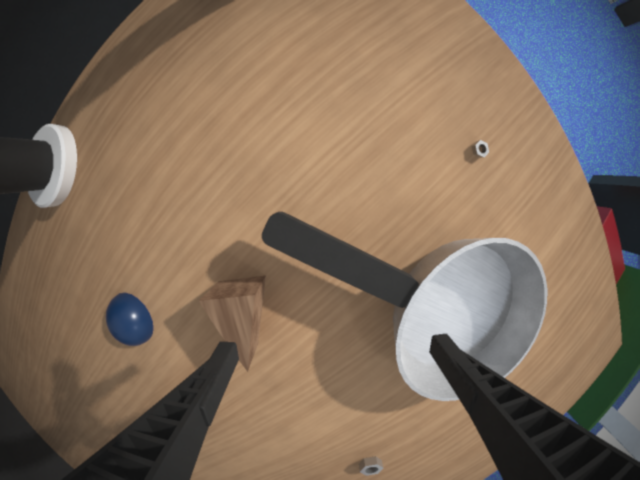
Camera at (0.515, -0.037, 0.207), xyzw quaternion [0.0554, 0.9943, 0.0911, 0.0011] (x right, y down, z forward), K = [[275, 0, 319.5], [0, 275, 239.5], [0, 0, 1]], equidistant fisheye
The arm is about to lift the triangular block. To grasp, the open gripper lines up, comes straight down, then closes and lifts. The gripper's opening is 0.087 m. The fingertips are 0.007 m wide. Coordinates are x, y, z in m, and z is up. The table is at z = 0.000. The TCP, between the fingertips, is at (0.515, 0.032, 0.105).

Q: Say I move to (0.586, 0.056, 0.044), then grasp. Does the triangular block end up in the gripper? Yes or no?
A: No

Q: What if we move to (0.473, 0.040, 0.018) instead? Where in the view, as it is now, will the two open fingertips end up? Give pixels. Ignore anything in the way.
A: (326, 290) and (437, 284)

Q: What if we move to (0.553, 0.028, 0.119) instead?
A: (152, 356) and (350, 367)
